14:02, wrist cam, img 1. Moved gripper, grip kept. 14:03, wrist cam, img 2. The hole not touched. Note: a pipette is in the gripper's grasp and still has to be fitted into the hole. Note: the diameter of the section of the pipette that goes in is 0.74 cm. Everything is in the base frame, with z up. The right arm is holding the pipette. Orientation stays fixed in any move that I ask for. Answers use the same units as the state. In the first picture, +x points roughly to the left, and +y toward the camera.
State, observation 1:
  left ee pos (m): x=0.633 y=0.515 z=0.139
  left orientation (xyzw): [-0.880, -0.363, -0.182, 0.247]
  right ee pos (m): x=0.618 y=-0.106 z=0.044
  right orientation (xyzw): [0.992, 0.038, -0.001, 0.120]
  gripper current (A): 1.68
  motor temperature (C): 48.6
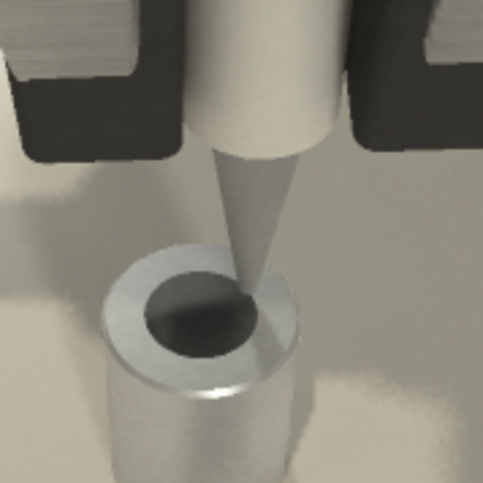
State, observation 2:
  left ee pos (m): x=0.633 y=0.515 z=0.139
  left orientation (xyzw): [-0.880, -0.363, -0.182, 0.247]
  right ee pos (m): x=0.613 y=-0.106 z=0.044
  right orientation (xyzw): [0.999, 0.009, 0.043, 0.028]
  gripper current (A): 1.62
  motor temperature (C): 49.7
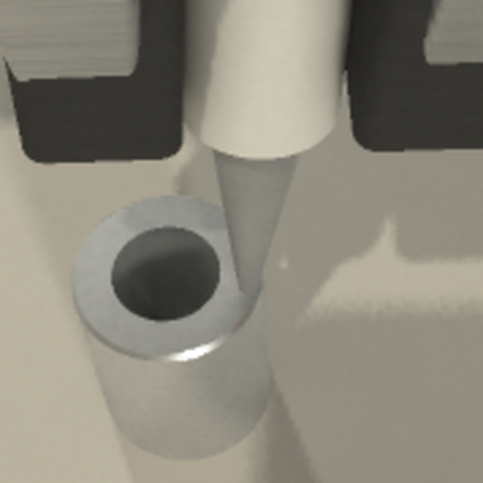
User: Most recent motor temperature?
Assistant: 49.7 C
